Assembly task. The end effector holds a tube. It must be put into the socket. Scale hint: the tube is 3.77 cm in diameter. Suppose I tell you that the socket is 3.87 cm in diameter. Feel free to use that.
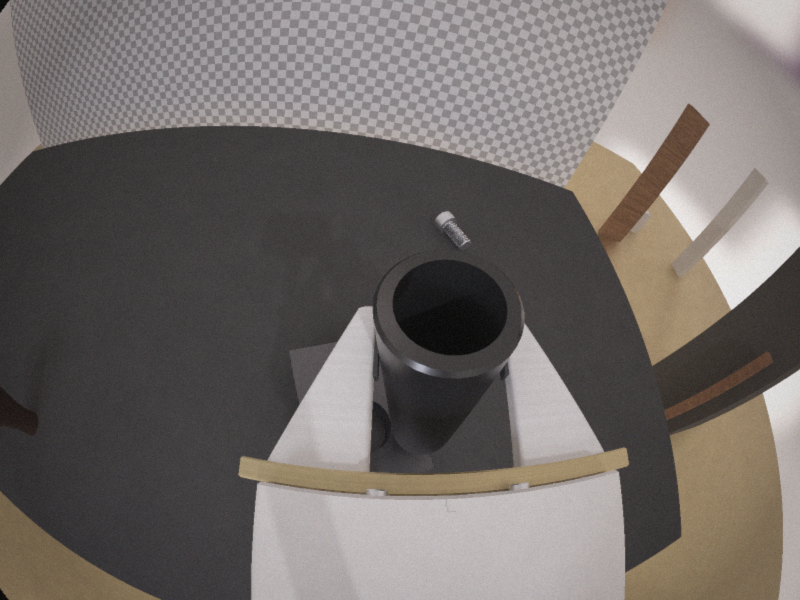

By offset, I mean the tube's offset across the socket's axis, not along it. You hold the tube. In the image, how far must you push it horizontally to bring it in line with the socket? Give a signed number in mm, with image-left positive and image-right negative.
+35.3 mm

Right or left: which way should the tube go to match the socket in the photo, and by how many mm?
Left, 35.3 mm

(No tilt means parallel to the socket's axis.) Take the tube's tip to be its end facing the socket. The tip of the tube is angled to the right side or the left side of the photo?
It is angled to the right side.

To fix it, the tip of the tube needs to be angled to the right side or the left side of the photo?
It needs to be angled to the left side.

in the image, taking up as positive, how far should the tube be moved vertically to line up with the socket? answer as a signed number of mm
+2.4 mm

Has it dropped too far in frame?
Yes

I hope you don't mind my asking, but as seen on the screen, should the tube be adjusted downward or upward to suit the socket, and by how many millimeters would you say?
Upward, 2.4 mm
